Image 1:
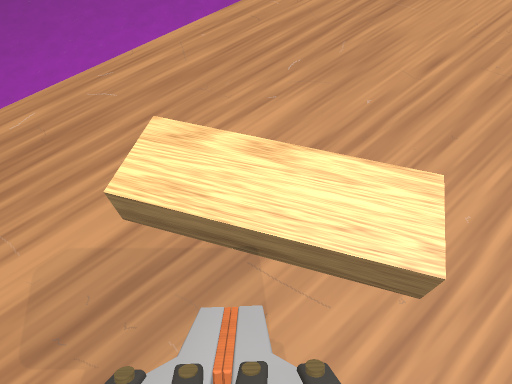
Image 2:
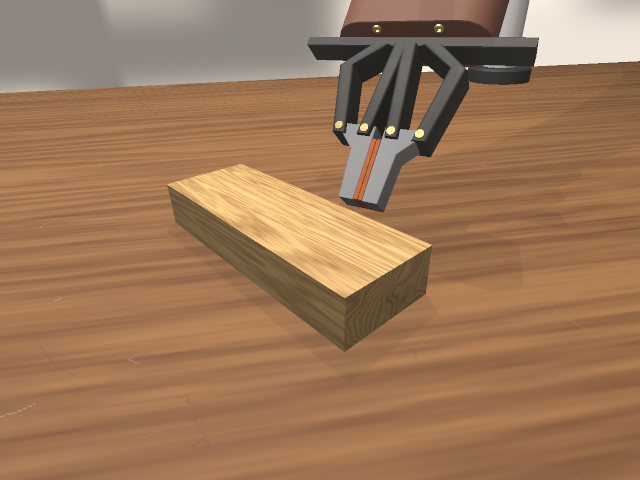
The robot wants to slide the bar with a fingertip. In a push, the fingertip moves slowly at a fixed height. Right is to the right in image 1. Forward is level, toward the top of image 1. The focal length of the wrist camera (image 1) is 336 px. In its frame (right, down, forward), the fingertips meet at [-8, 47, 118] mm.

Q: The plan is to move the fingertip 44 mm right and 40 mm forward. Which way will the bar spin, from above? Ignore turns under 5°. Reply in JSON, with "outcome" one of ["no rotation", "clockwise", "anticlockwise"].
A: {"outcome": "anticlockwise"}

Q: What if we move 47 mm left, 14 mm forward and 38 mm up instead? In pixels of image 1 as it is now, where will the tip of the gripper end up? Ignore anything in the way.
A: [57, 245]

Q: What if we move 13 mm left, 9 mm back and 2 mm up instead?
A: [190, 354]
